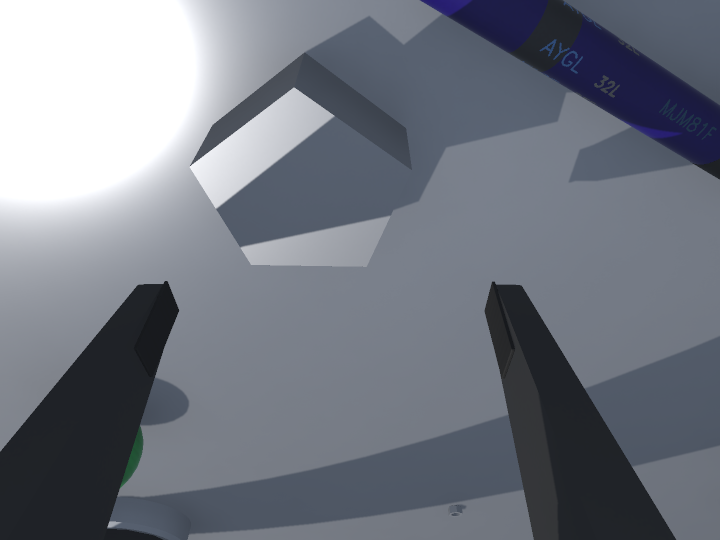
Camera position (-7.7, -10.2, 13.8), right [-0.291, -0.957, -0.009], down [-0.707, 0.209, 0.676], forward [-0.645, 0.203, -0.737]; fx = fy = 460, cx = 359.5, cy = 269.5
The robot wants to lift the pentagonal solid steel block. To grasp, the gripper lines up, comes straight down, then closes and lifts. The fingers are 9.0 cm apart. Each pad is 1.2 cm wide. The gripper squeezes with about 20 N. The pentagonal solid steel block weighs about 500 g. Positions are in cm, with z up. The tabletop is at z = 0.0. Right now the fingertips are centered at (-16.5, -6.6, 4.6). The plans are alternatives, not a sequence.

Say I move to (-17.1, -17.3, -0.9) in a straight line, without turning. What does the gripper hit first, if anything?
The pentagonal solid steel block

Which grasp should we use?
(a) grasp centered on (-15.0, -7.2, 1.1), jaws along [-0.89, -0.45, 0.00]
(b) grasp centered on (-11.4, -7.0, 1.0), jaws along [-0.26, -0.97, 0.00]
(a)

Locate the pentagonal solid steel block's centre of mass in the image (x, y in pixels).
(307, 175)

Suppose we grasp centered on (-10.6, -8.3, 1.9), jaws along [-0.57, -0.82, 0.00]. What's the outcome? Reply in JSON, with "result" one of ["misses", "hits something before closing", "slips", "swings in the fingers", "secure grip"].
{"result": "misses"}

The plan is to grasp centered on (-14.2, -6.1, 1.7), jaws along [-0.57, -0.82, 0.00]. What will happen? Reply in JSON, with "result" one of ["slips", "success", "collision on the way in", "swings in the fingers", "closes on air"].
{"result": "success"}

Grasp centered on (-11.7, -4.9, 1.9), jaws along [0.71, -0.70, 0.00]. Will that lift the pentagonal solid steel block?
No

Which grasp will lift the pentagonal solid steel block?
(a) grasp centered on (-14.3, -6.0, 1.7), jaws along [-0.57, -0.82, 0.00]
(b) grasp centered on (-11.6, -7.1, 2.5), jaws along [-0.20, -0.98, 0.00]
(a)

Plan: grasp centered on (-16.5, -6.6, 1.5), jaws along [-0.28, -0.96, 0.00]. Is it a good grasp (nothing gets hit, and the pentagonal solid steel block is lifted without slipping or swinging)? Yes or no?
Yes

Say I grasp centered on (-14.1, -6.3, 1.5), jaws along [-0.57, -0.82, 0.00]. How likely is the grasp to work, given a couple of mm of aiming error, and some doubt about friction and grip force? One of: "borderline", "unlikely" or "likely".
likely

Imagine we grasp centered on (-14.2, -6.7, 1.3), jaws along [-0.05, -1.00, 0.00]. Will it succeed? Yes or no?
Yes
